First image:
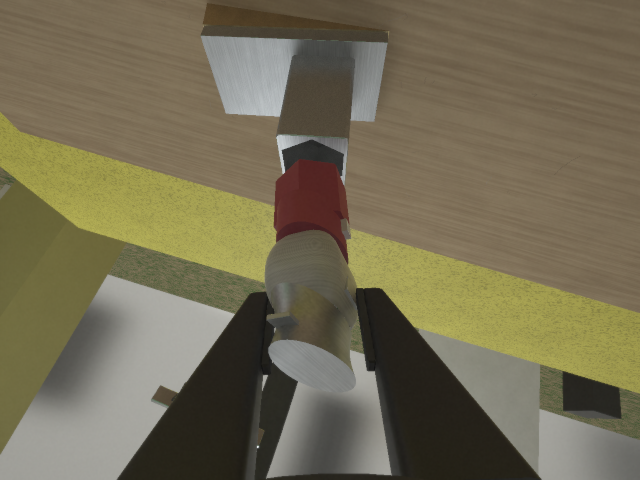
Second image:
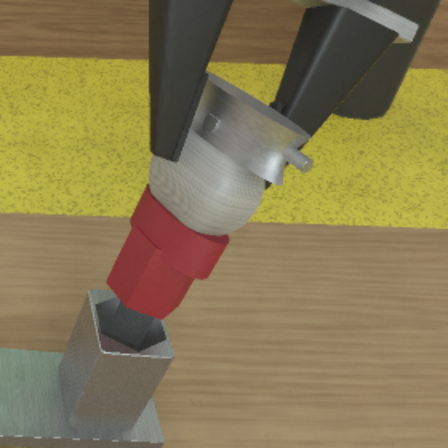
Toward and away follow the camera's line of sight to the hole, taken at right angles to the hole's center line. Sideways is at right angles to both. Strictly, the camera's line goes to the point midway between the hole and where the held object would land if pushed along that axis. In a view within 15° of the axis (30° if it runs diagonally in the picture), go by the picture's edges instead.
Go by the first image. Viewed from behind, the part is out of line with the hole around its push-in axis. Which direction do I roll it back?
Clockwise
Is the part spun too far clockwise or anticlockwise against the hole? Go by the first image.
anticlockwise
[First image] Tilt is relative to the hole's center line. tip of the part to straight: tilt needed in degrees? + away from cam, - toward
-10.5°
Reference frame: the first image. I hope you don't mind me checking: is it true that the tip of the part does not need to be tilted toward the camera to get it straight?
No
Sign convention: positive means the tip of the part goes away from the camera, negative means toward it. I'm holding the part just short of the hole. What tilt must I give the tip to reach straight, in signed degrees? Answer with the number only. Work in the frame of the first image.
-10.5
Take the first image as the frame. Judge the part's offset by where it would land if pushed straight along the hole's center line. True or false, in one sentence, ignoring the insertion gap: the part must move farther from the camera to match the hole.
True, it must move farther from the camera.
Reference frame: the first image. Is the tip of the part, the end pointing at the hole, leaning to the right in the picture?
No
